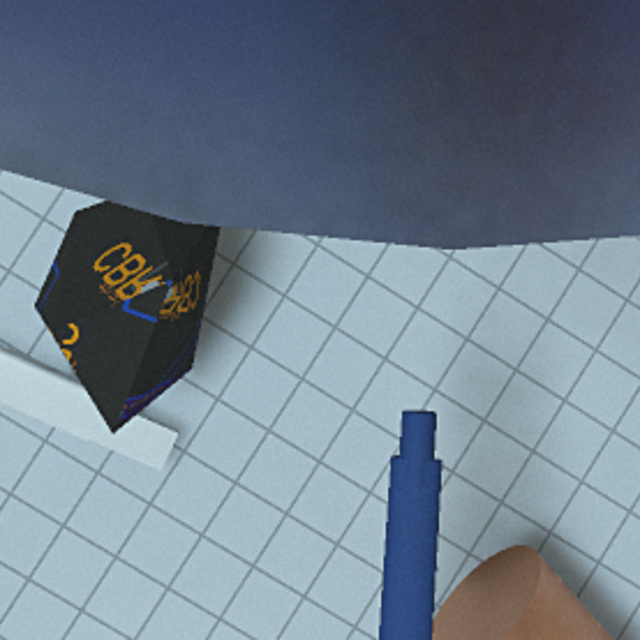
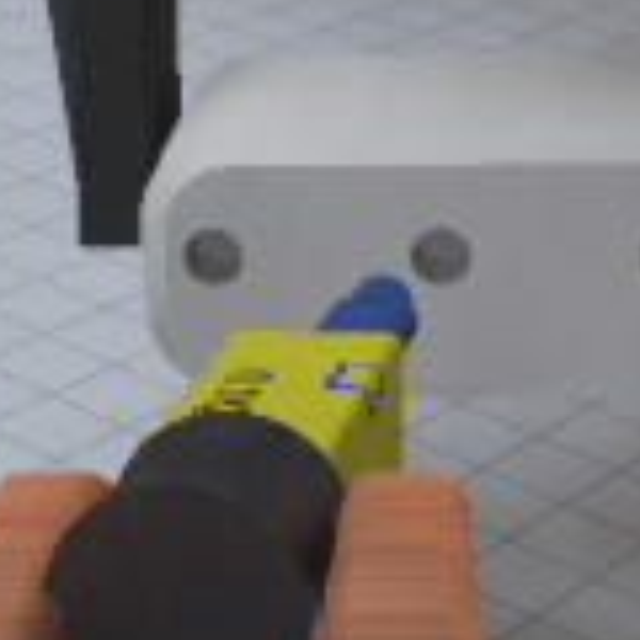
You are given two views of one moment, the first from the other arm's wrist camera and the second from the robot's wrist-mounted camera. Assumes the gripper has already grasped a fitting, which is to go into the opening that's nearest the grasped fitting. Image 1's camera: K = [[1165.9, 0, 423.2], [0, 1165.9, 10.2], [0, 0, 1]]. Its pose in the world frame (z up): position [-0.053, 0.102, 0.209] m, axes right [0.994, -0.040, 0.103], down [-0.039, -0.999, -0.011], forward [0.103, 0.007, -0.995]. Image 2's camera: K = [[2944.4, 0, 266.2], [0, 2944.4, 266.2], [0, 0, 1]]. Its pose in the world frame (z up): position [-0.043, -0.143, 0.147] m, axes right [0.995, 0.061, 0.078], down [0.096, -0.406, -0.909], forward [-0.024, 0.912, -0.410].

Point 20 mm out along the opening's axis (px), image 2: [426, 344]
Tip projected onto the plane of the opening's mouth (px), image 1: [421, 199]
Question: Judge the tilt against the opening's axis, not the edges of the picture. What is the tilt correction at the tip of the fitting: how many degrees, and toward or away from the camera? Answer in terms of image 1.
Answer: 9° toward the camera
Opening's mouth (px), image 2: [441, 256]
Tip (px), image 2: [382, 305]
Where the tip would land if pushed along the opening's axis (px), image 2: [408, 188]
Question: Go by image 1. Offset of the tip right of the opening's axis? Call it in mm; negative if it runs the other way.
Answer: -2.6
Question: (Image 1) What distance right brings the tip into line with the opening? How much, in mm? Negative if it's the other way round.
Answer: 2.6
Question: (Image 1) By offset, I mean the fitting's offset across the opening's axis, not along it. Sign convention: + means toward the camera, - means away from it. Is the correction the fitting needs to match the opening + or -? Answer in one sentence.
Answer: The correction is -.
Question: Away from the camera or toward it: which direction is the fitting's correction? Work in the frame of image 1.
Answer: Away from the camera.
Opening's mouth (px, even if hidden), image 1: [441, 196]
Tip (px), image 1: [419, 411]
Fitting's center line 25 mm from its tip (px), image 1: [406, 621]
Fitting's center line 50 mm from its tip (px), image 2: [266, 480]
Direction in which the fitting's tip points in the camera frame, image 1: [0.06, -0.97, 0.24]
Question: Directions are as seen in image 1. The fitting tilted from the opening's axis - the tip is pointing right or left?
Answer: Right
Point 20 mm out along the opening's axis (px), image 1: [439, 345]
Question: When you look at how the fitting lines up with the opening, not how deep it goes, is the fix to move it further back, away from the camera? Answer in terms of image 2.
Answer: Yes
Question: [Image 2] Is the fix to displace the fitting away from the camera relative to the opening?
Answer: Yes
